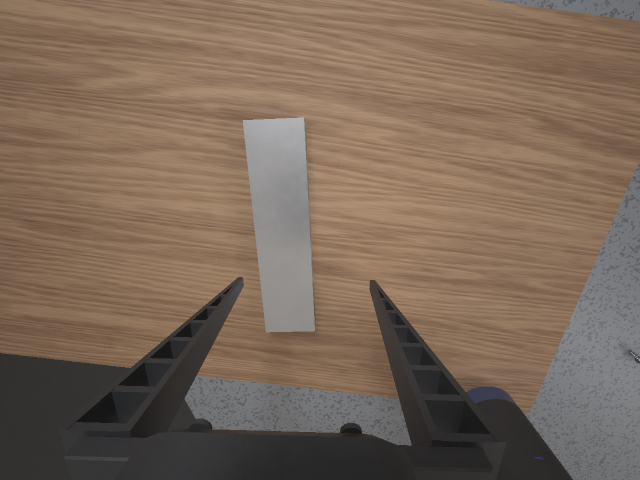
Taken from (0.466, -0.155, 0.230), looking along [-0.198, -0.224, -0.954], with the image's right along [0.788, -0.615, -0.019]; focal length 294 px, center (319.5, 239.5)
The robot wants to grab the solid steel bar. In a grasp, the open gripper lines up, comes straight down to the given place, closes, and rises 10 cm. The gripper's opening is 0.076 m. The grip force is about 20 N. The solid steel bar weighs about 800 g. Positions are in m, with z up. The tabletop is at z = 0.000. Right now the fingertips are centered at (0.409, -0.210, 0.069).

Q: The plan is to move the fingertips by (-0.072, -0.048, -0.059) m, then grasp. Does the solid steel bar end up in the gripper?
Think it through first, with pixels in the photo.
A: Open fingertips: (238, 337) and (324, 339)
Their height above the table: 0.010 m
Way in: clear.
Between the pads: nothing. They close 0.006 m to the side of it.
Answer: No.
